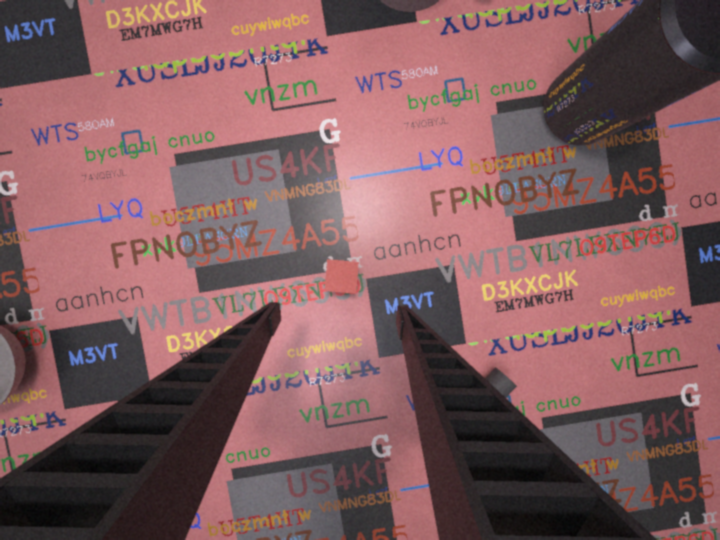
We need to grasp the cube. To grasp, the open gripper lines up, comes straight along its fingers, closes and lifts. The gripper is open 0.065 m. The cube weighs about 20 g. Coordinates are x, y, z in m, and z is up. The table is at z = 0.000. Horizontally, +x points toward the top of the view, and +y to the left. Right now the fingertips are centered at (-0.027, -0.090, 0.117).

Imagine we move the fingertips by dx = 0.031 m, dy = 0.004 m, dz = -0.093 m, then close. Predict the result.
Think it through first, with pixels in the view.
Open fingertips: (304, 258) and (377, 260)
Their height above the table: 0.024 m
Way in: clear.
The fingers overlap it by 0.006 m from their tips.
Width at the pads: 0.027 m
Once gripped, the pads press on it head-on.
Weight: about 20 g
Center of mass: (342, 275)
The pads can hold that.
Answer: It's held firmly, and lifts cleanly.

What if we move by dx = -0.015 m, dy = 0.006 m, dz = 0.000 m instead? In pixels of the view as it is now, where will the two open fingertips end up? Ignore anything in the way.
(270, 337) and (385, 340)

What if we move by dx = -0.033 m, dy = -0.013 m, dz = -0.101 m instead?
(325, 326) and (395, 328)

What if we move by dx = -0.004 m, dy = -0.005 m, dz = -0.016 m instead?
(296, 312) and (401, 314)

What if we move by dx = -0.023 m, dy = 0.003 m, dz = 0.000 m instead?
(275, 351) and (390, 354)

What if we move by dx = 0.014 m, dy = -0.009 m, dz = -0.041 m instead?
(309, 280) and (400, 283)

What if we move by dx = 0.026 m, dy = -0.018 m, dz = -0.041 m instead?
(321, 263) and (412, 266)

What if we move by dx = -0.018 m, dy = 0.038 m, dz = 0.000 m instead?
(214, 342) and (329, 345)

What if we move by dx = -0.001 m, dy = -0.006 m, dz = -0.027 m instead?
(301, 306) and (400, 308)
